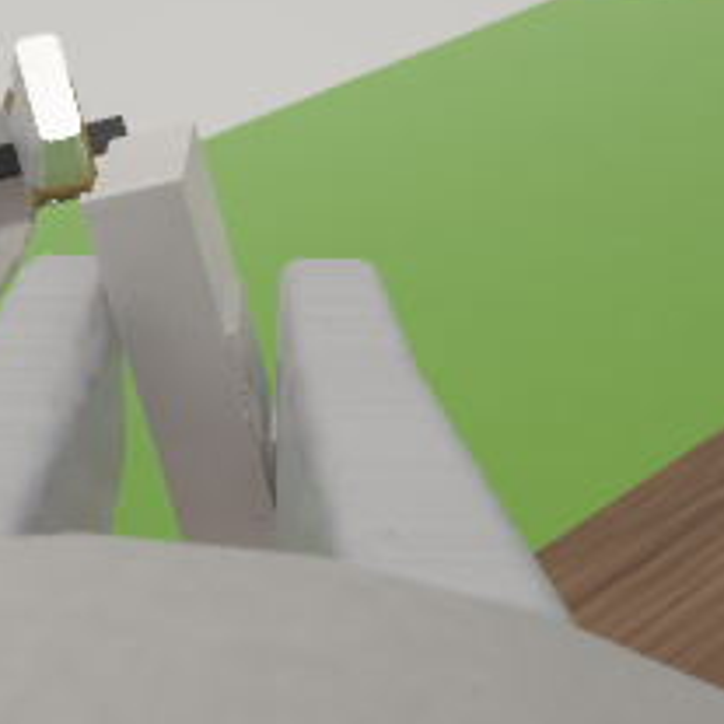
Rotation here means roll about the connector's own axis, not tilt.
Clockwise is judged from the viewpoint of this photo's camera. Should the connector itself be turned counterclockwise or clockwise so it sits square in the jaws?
clockwise

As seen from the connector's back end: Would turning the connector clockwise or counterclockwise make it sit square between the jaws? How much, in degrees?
clockwise, 15°

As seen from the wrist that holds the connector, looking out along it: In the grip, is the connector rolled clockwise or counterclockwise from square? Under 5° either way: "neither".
counterclockwise

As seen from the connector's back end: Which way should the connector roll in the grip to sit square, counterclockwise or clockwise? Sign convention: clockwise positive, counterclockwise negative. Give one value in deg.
15
